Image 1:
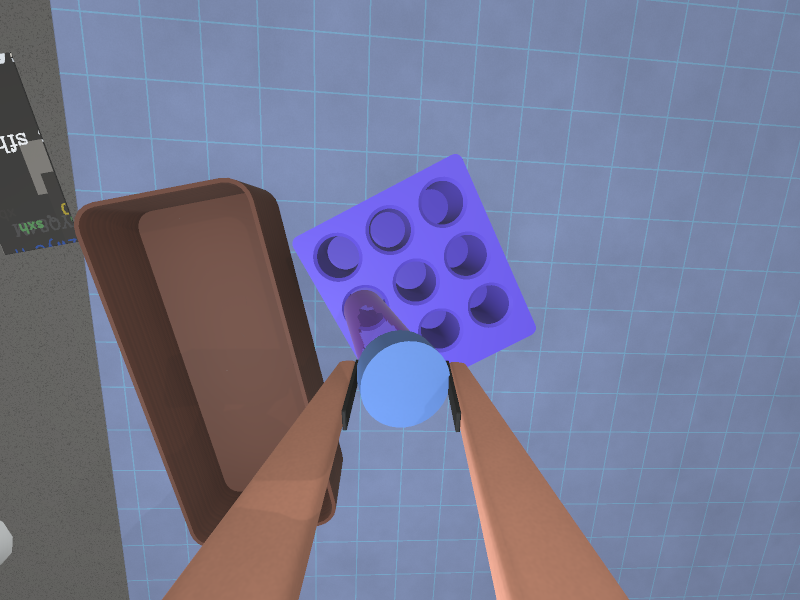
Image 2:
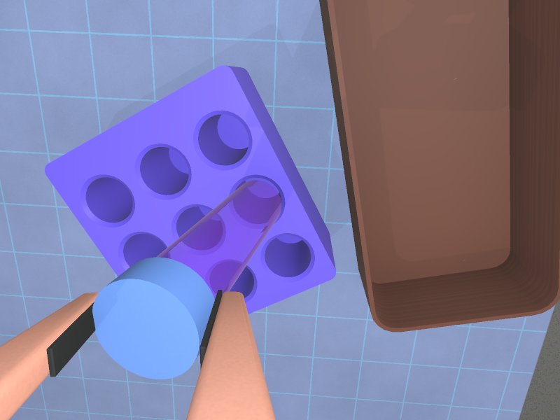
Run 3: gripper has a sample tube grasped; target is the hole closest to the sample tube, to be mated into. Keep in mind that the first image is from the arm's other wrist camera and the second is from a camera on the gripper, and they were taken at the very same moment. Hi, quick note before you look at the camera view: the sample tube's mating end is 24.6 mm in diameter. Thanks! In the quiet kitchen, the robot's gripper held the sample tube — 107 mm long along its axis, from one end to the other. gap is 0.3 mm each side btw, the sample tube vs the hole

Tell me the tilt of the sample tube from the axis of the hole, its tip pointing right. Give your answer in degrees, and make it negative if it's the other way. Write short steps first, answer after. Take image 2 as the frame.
Tip at x=258, y=203
50 mm back along its center line: x=223, y=242
If it were straight, that would be at x=244, y=243
The difference has a component of 20.0 px left
At about 2.6 px/mm, that's 20.0 / 2.6 = 7.7 mm
Its rear end leans asin(7.7 / 50) = 9° that way, so its tip points right
Final answer: 9
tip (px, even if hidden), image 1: x=363, y=309
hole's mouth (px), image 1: x=365, y=308
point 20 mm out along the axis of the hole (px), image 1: x=364, y=316
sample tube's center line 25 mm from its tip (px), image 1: x=369, y=319
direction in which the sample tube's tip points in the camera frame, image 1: [-0.22, -0.20, 0.95]
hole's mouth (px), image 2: x=256, y=202
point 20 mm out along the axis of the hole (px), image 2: x=251, y=215
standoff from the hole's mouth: 1.9 mm
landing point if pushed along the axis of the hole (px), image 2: x=258, y=202
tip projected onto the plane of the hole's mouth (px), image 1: x=364, y=308
